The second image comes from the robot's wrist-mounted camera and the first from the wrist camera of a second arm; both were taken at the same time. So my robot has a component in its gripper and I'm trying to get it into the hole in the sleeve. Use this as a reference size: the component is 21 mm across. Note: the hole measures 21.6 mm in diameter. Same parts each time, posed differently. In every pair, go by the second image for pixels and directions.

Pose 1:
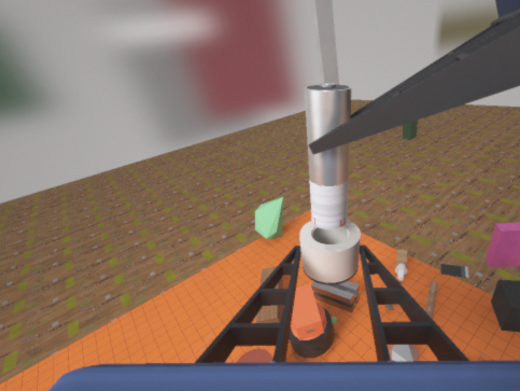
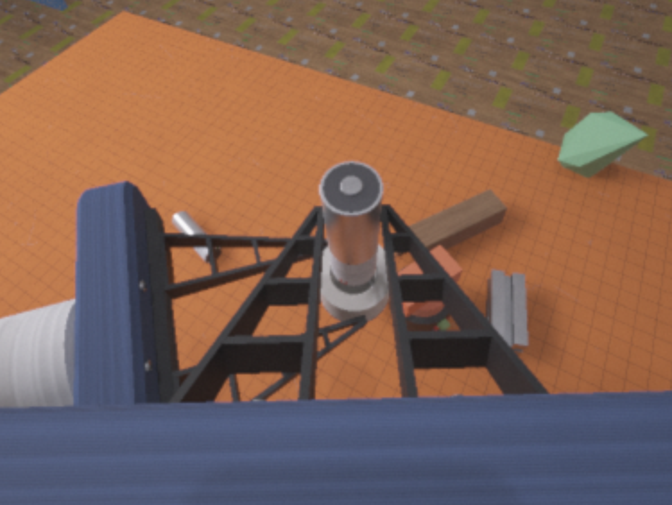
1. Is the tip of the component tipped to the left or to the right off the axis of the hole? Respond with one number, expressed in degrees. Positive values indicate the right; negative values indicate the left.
0
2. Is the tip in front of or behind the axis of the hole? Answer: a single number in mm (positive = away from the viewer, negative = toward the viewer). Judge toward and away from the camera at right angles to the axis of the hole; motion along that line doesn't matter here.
0.2
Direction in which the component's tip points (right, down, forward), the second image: [0.03, 0.54, 0.84]
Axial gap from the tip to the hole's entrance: 9.4 mm

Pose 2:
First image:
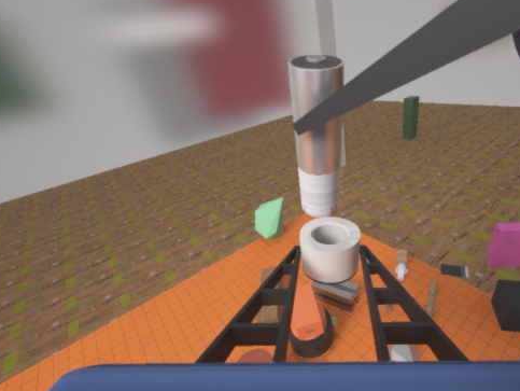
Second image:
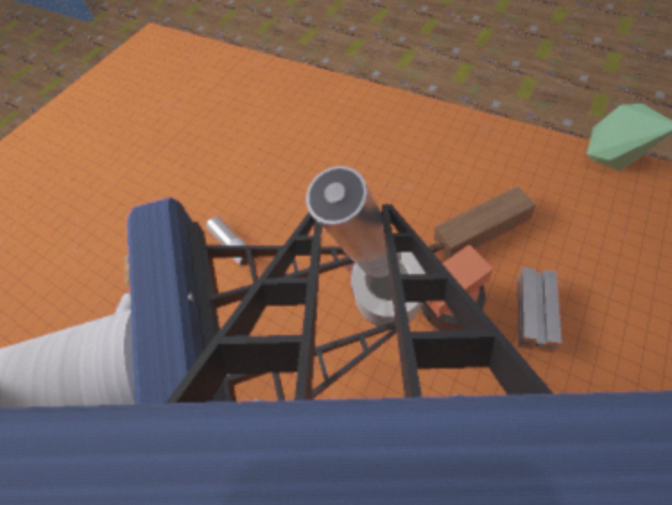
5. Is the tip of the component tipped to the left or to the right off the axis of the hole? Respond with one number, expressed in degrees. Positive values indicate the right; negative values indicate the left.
10
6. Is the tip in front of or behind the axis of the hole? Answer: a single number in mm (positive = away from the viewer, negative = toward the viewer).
4.2
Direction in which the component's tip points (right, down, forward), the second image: [0.27, 0.45, 0.85]
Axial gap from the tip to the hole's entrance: 21.0 mm

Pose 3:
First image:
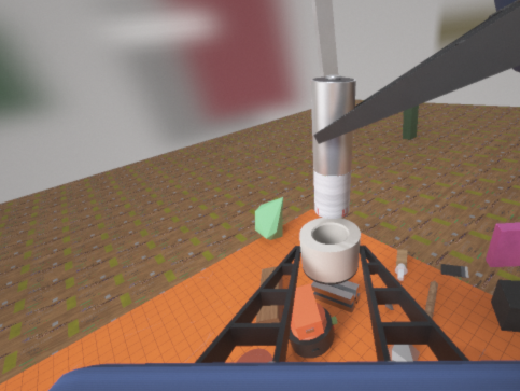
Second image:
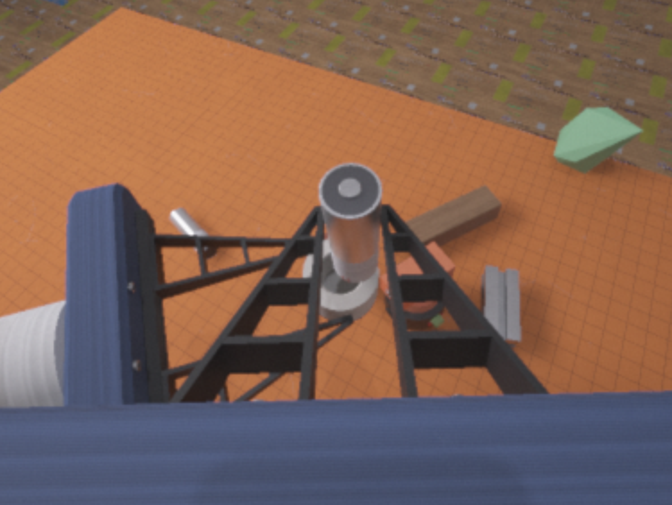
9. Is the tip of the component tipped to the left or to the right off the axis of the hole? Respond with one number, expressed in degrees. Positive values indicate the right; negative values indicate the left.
1
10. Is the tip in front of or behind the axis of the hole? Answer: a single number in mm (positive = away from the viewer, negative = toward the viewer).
0.4
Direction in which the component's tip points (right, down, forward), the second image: [0.05, 0.51, 0.86]
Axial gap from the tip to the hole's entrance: 11.9 mm
